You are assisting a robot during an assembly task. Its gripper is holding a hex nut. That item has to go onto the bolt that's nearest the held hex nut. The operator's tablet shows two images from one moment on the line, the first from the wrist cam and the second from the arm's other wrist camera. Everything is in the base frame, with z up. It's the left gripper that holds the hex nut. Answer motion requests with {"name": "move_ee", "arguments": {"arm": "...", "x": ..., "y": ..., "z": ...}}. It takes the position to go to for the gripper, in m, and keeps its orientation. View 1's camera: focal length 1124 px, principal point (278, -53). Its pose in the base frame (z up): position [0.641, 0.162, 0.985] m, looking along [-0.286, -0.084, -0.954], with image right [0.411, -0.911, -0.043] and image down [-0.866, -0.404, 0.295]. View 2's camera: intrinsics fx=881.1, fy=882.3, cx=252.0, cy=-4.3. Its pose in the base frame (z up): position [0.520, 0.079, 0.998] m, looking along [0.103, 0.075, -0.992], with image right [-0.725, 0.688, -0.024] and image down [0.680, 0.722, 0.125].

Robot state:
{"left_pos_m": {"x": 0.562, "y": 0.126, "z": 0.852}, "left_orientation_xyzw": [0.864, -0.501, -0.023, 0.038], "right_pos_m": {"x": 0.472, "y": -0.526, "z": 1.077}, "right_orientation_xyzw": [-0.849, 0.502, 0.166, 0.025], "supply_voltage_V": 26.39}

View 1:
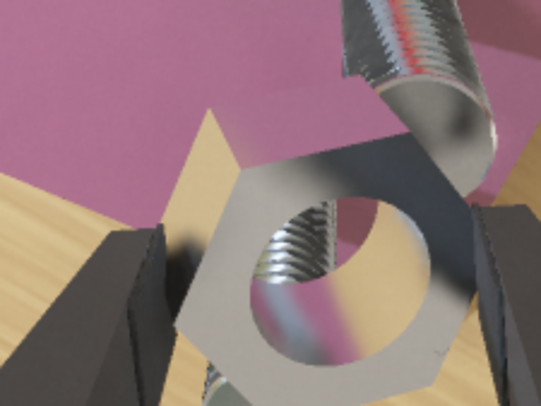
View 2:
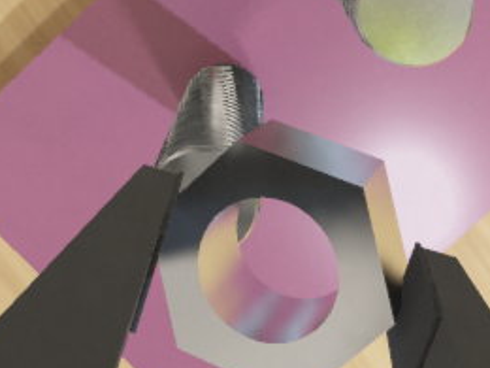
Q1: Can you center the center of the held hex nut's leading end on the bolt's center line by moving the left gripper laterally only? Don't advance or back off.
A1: {"name": "move_ee", "arguments": {"arm": "left", "x": 0.575, "y": 0.112, "z": 0.852}}
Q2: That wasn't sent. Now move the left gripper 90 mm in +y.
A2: {"name": "move_ee", "arguments": {"arm": "left", "x": 0.562, "y": 0.216, "z": 0.852}}
